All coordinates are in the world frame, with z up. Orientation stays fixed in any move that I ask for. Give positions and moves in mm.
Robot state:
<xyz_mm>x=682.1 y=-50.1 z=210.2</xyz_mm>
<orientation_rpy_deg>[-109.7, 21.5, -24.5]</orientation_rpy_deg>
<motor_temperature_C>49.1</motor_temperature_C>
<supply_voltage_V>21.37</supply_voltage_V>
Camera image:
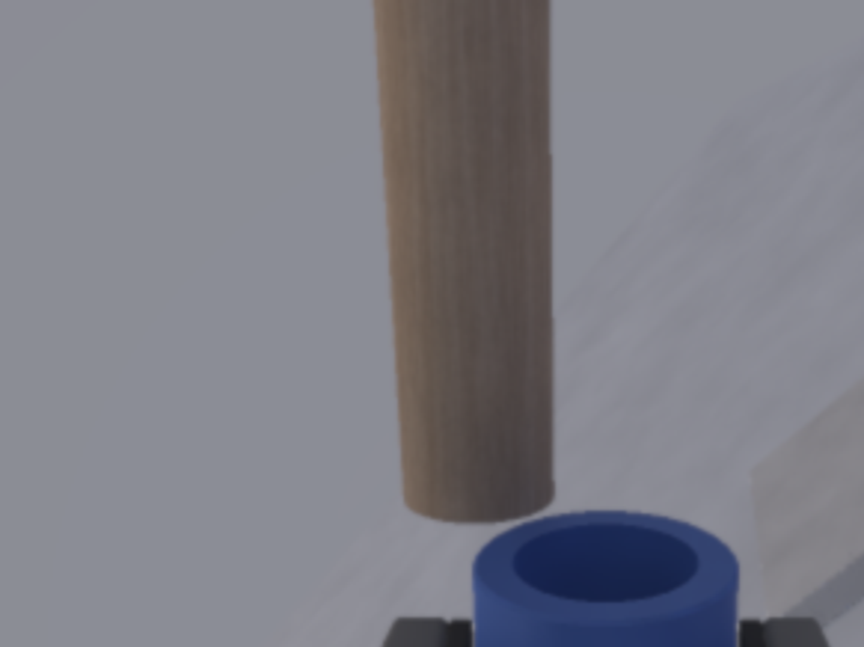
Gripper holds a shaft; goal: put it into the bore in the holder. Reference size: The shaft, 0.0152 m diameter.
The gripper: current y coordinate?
-50.1 mm

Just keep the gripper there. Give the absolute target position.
x=682.1 y=-50.1 z=210.2
